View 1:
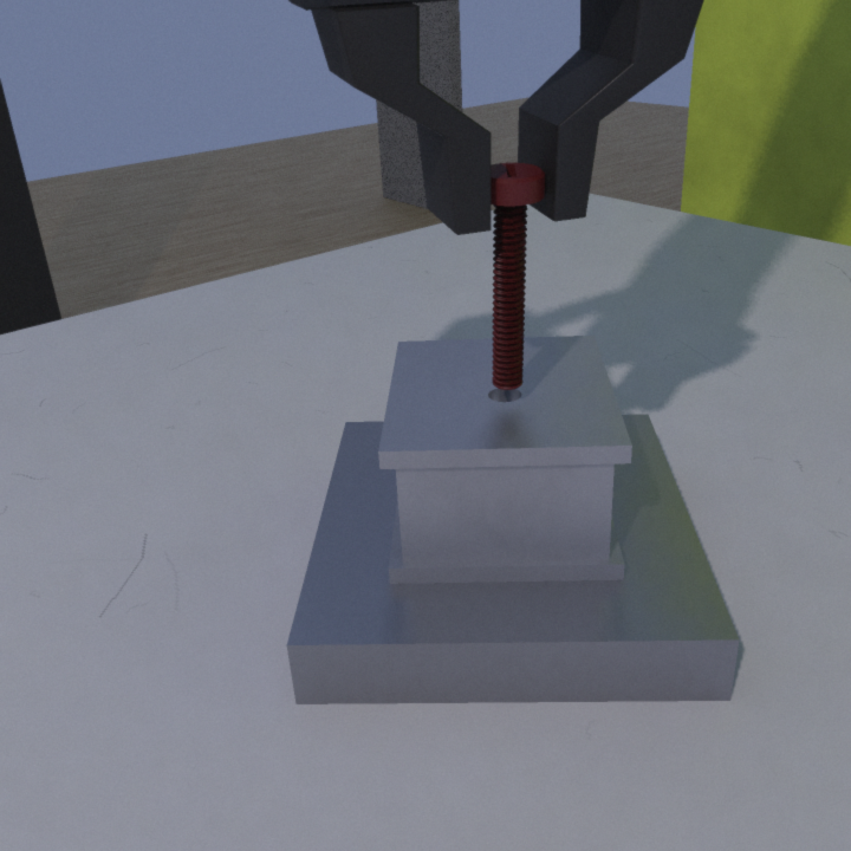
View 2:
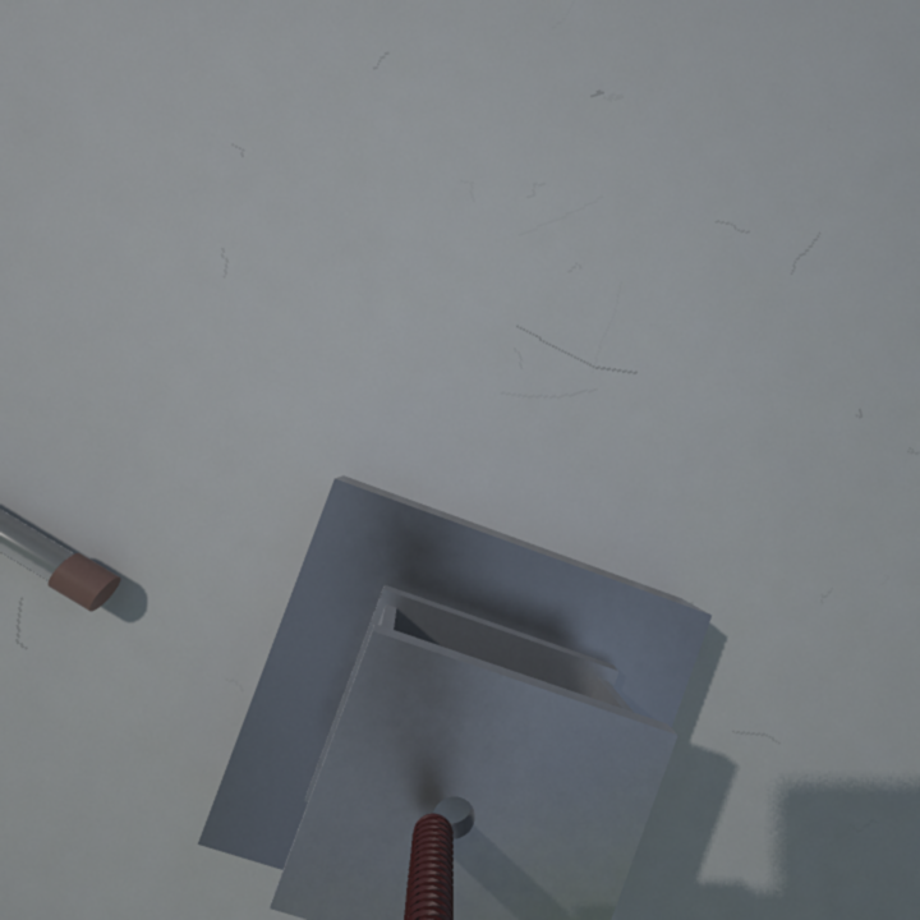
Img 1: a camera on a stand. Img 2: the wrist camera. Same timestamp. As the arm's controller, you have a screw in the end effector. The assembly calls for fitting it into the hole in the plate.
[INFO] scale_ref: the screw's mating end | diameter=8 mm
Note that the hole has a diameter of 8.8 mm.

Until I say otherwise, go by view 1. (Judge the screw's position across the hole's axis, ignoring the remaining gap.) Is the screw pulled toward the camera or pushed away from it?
pulled
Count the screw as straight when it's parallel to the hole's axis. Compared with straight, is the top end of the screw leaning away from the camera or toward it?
Toward
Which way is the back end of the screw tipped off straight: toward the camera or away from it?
The back end is tipped toward the camera.
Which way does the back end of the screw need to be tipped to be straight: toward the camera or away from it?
The back end needs to be tipped away from the camera.
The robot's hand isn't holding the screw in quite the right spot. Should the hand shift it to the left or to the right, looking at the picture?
It should shift it to the left.
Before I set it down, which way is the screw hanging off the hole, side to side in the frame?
Right
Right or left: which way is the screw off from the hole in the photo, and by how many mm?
Right, 1 mm
